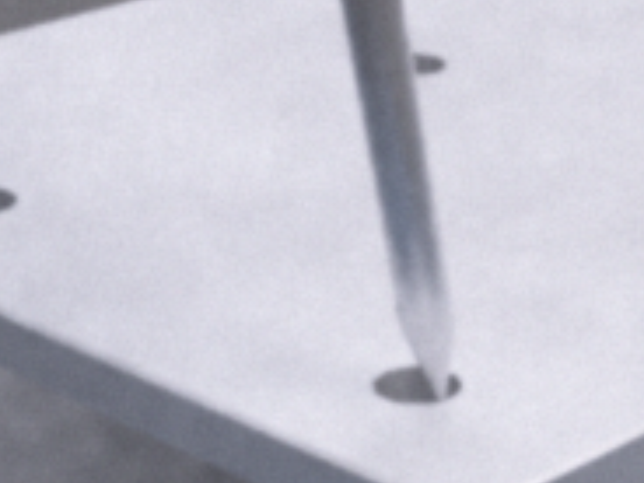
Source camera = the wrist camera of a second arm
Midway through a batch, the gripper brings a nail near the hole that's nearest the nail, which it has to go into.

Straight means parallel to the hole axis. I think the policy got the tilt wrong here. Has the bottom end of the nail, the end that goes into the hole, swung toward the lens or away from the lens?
away

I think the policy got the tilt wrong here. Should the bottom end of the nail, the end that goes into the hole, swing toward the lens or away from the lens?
toward

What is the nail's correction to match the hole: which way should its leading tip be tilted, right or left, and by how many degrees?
Left, 7.6 degrees

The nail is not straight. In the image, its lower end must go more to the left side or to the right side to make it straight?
left

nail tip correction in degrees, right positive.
-7.6

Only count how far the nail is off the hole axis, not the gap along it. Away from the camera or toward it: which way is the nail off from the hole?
toward

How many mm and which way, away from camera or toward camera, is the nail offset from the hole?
2.4 mm toward the camera.

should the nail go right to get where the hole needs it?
no
